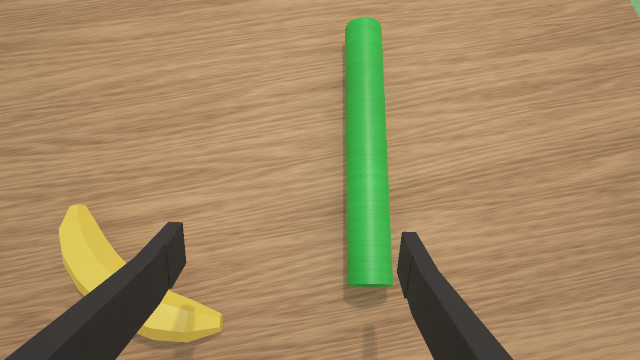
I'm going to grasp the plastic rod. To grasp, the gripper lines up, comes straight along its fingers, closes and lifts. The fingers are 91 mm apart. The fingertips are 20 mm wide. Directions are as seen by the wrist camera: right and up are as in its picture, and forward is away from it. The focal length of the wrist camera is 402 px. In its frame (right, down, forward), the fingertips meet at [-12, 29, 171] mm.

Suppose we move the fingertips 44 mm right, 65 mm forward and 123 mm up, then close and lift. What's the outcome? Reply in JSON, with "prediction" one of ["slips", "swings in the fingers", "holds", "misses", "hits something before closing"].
{"prediction": "misses"}

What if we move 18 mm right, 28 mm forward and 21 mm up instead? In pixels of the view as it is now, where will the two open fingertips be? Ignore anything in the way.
[239, 191] and [423, 199]

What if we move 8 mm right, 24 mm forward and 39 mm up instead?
[217, 155] and [405, 163]

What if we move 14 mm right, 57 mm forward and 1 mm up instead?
[243, 225] and [404, 232]

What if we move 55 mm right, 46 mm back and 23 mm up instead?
[312, 190] and [606, 203]
